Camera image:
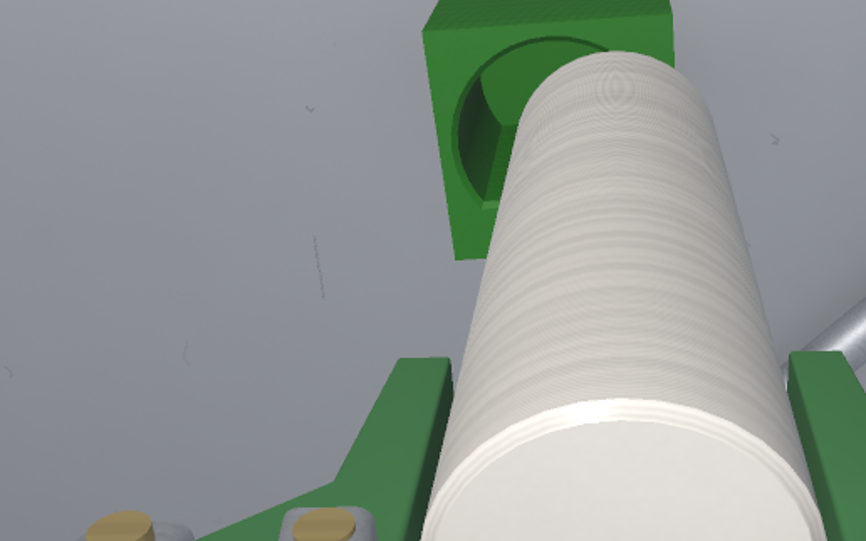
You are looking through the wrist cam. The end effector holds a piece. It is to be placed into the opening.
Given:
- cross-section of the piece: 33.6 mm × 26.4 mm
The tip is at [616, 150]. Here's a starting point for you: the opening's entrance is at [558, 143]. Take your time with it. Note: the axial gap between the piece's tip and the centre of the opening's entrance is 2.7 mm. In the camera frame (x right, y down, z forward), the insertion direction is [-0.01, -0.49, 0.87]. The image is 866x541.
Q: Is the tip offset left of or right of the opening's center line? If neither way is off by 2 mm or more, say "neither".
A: right

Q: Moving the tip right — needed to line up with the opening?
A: no

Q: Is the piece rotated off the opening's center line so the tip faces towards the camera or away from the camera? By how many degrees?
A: 1 degree away

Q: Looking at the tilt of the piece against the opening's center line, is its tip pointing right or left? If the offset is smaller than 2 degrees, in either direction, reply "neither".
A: neither

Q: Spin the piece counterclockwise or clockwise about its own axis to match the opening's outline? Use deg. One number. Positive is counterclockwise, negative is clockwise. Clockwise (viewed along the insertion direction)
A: 3

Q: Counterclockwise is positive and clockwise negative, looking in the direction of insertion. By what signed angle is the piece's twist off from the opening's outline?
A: -3°
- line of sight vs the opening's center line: 19 degrees
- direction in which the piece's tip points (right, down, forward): [0.00, -0.47, 0.88]
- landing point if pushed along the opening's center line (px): [616, 145]
